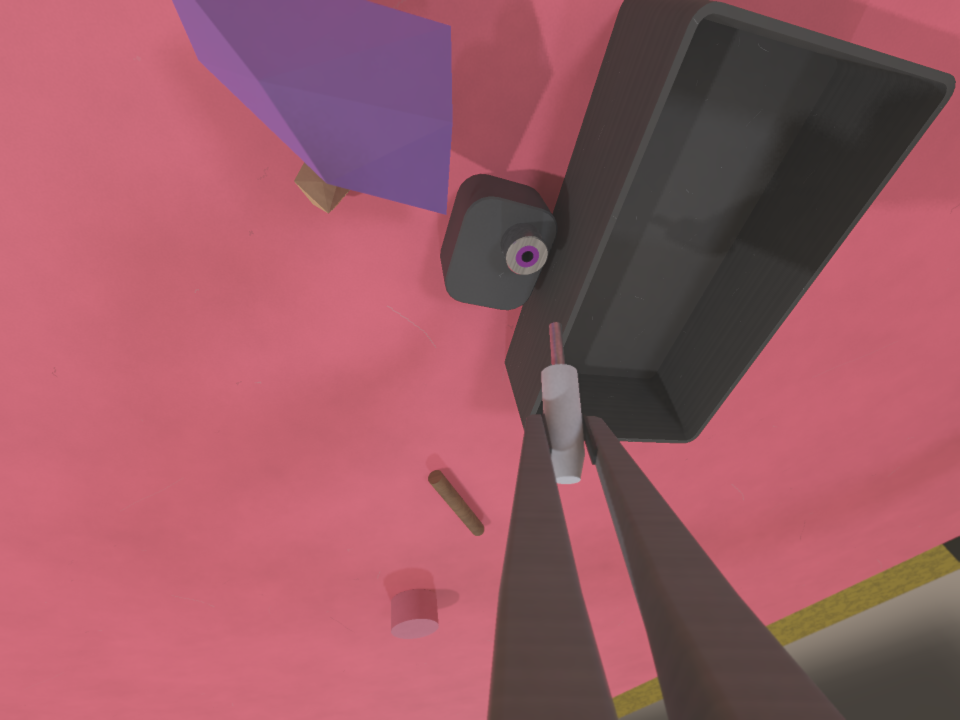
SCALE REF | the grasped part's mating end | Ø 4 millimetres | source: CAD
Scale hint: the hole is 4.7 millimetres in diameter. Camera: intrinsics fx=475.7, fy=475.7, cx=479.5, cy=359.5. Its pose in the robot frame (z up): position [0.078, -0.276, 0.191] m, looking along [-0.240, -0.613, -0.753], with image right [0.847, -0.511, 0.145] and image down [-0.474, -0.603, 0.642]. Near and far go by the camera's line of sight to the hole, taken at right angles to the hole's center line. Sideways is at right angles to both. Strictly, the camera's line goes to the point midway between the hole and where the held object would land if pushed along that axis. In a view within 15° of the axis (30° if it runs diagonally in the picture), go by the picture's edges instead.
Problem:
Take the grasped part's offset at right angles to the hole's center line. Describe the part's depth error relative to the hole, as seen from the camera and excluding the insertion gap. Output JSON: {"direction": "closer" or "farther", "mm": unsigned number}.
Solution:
{"direction": "farther", "mm": 5.2}

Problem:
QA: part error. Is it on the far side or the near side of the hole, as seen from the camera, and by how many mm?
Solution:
Far side, 5.2 mm

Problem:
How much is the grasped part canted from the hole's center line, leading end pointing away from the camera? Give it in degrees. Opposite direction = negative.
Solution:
-13

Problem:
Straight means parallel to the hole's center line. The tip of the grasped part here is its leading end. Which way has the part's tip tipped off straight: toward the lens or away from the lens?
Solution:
Toward the lens, by 13°.

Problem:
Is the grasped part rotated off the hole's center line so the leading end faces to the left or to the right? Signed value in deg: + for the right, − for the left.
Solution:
16

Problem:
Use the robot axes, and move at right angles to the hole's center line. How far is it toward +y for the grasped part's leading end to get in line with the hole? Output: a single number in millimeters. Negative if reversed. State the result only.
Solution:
5.1

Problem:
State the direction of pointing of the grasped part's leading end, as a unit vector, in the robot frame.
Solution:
[0.30, 0.19, -0.93]

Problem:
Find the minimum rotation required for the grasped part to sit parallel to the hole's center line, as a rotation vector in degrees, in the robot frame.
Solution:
[-11, 17, 0]

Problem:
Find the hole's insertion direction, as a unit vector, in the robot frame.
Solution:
[0.00, 0.00, -1.00]
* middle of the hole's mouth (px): (527, 256)
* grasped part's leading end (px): (555, 324)
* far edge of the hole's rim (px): (529, 261)
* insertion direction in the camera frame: [-0.15, -0.64, 0.75]
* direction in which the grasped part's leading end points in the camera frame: [0.02, -0.86, 0.51]
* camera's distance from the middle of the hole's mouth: 18.1 cm
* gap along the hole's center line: 36.0 mm
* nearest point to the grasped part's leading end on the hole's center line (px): (552, 311)
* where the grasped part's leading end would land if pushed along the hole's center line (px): (530, 268)
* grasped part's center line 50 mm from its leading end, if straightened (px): (610, 445)
